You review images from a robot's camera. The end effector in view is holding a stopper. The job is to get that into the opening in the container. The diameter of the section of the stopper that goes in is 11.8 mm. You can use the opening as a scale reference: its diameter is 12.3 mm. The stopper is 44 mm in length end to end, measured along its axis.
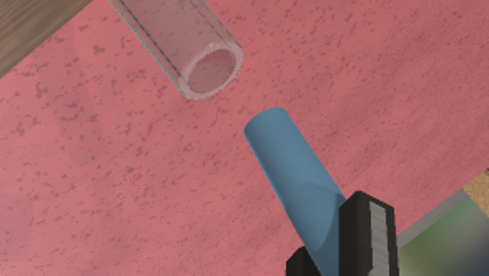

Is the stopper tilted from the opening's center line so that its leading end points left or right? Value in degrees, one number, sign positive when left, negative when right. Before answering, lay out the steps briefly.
Leading end at (265, 123)
20 mm back along its center line: (312, 201)
If it were straight, that would be at (322, 193)
The difference has a component of 12.5 px left
At about 4.98 px/mm, that's 12.5 / 4.98 = 2.5 mm
Its back end leans asin(2.5 / 20) = 7° that way, so its leading end points right
Final answer: -7

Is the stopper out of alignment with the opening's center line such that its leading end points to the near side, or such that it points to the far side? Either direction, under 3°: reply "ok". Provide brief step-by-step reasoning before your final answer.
If it were straight, the stopper would be seen about 63° from end-on
It's seen about 63° from end-on
Its back end leans 63 - 63 = 0°
Final answer: ok

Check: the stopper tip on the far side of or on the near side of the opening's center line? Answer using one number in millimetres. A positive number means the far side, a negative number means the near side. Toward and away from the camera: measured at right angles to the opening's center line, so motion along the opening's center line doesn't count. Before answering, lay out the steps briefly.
Leading end at (265, 123), opening at (212, 71)
Gap along the axis ≈ 17.7 mm
Pushed straight in, it lands at (217, 65)
Its miss has a component of 2.0 px to the near side
Scale that way ≈ 2.71 px/mm
Offset = 2.0 / 2.71 = 0.7 mm
Final answer: -0.7

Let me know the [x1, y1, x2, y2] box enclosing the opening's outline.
[188, 48, 236, 93]

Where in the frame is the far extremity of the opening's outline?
(223, 83)
